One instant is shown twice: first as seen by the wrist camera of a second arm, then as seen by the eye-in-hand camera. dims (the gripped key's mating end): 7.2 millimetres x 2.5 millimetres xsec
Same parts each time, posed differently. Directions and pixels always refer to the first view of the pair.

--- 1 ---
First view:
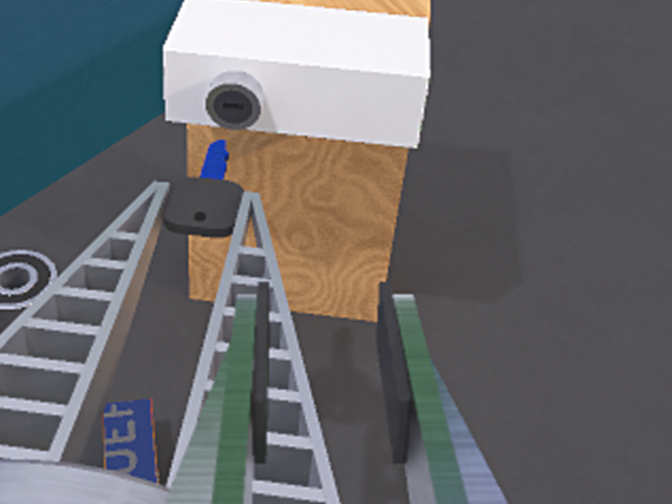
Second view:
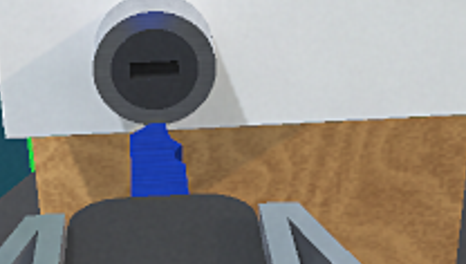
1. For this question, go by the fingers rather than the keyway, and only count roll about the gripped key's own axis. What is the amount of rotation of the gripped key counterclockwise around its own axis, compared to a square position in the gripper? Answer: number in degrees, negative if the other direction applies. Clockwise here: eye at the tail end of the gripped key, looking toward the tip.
0

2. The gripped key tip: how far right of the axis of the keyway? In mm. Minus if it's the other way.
0
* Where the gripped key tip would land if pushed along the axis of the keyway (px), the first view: [233, 107]
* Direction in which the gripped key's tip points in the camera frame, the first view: [0.12, -0.59, 0.80]

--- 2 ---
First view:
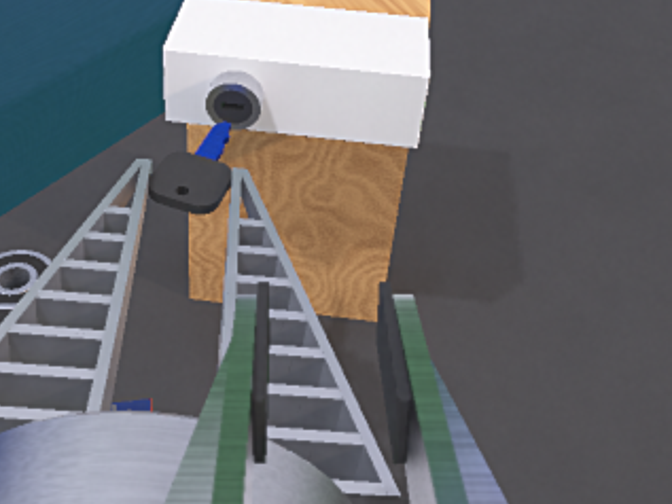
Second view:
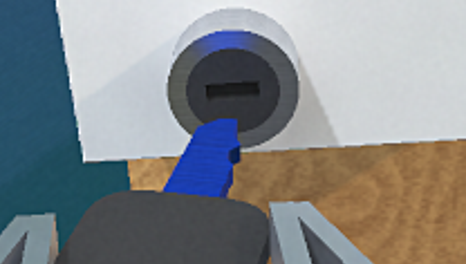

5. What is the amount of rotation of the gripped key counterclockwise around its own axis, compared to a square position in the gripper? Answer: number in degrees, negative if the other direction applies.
1

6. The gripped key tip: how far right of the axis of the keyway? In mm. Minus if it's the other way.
0
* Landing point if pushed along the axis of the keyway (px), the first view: [233, 107]
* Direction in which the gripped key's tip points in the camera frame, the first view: [0.31, -0.56, 0.77]

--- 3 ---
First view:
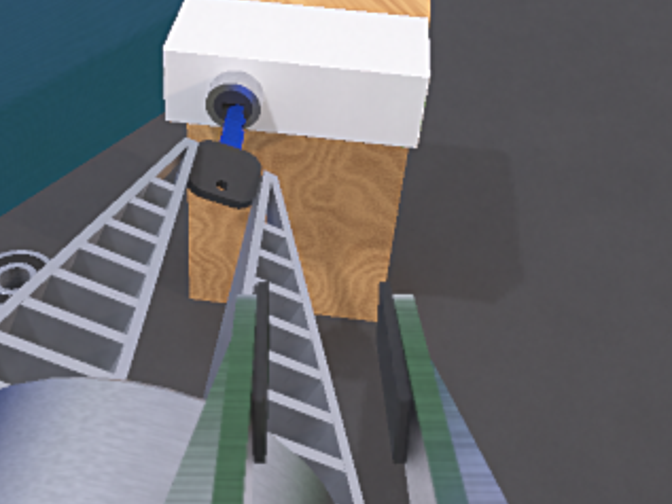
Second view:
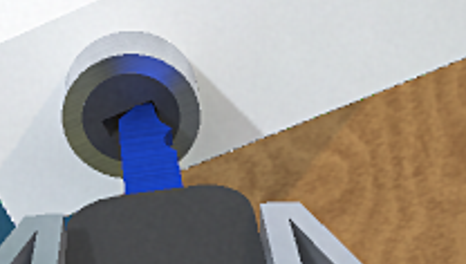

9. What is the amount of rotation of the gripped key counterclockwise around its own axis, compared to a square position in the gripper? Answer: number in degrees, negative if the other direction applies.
4

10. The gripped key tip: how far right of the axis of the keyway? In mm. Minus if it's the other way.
2
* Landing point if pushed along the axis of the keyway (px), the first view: [239, 107]
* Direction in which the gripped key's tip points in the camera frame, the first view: [0.12, -0.68, 0.72]

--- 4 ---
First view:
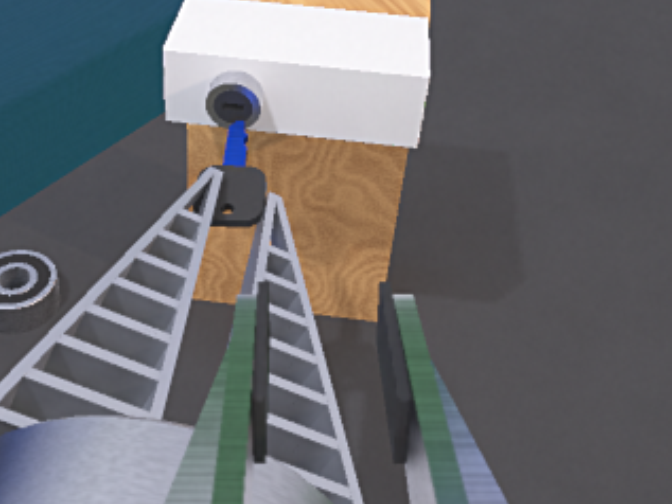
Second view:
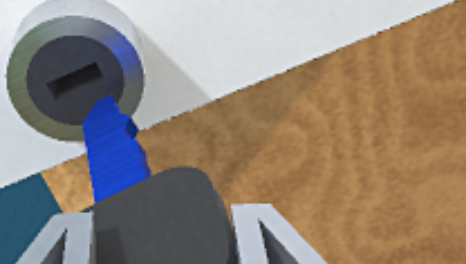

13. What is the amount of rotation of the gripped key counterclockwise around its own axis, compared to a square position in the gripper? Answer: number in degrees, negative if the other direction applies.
25

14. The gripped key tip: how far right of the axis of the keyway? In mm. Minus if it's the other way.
4
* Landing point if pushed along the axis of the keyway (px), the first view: [242, 116]
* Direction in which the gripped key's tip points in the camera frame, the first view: [0.08, -0.73, 0.68]

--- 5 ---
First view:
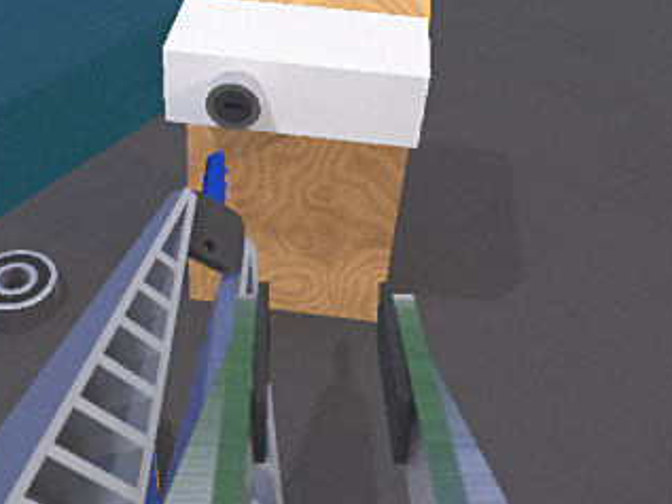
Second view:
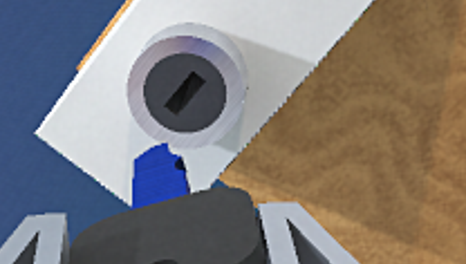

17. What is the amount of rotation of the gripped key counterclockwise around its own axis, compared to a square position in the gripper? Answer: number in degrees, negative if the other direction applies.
14

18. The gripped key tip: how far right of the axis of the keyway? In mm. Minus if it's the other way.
0
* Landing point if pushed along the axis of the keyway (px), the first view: [233, 107]
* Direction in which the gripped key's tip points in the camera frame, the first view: [0.05, -0.69, 0.72]
